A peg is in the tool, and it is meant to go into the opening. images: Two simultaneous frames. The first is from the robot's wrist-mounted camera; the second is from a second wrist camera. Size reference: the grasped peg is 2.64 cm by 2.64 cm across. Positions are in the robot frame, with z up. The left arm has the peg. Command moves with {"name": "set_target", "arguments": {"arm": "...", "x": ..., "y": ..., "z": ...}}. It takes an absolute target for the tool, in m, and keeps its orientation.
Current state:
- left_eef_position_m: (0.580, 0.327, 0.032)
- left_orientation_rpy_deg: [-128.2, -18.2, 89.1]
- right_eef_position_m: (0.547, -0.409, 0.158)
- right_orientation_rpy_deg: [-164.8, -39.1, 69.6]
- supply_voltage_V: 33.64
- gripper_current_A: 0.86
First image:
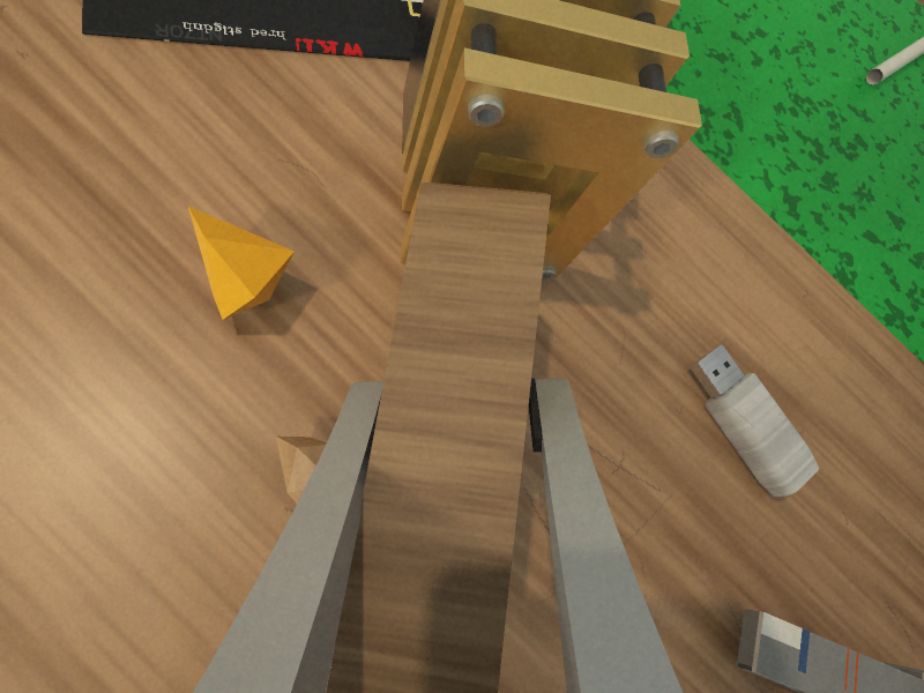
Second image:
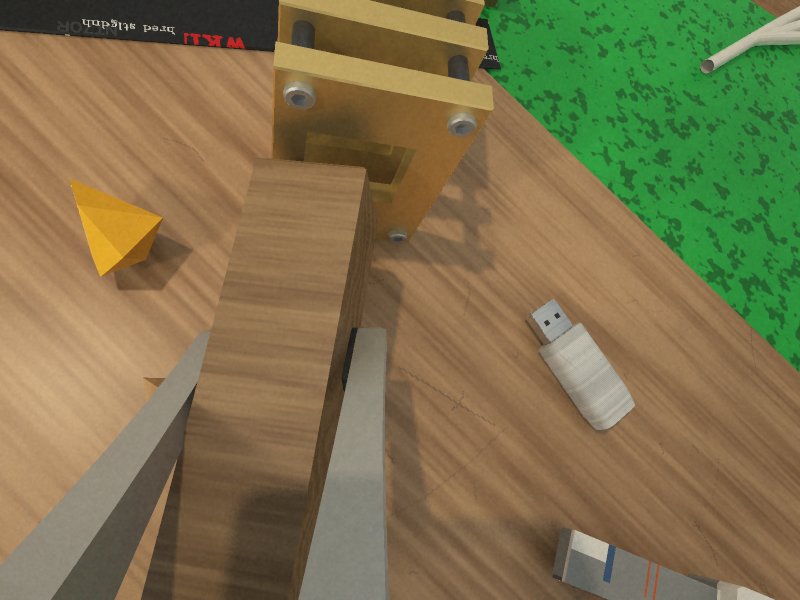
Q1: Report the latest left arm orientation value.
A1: [-128.2, -18.2, 89.1]

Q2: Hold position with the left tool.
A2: {"name": "set_target", "arguments": {"arm": "left", "x": 0.580, "y": 0.327, "z": 0.032}}
